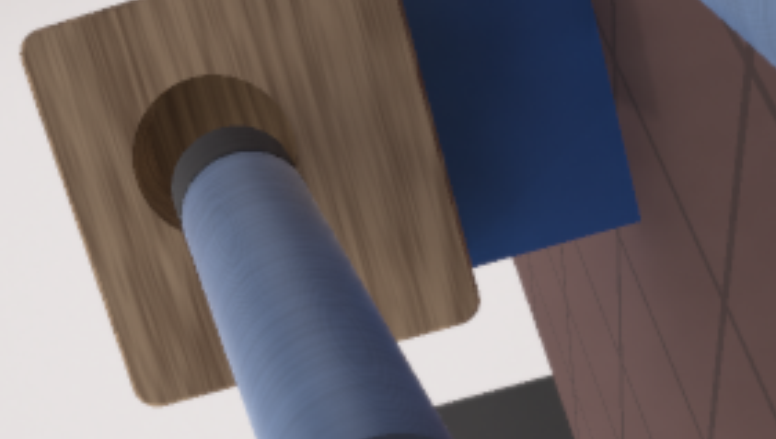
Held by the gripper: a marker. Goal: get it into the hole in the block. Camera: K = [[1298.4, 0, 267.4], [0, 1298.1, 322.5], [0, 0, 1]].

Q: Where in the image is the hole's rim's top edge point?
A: [213, 74]
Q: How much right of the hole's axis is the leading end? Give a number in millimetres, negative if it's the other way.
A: 3
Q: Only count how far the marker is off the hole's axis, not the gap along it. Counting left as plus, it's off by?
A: -3 mm
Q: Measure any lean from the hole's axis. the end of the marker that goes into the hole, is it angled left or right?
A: left
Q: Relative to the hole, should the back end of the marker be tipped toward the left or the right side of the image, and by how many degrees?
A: Toward the left side, 13 degrees
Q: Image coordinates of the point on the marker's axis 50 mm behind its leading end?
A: [320, 374]
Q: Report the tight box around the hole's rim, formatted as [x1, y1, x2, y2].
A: [132, 75, 296, 238]
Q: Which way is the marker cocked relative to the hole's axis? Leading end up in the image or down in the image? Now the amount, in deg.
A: up, 14°
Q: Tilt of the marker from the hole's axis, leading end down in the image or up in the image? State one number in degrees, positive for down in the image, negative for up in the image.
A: -14
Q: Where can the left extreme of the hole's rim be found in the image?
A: [132, 158]
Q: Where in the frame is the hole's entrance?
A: [214, 158]
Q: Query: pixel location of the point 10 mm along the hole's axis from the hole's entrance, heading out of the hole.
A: [209, 169]
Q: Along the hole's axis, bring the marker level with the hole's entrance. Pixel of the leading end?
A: [236, 169]
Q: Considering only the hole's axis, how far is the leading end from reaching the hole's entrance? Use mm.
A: Can't tell exactly when looking along the axis: about 0 to 17 mm. A look from the side would settle it.
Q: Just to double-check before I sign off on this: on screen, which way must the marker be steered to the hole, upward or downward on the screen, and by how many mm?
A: Upward, 2 mm
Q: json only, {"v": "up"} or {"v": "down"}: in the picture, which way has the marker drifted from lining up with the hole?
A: {"v": "down"}
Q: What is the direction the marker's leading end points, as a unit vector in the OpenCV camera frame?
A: [-0.20, -0.49, 0.85]
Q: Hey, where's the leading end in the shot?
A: [232, 181]
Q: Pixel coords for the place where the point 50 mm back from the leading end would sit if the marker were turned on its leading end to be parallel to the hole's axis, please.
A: [203, 265]
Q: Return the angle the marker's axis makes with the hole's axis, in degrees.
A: 19°
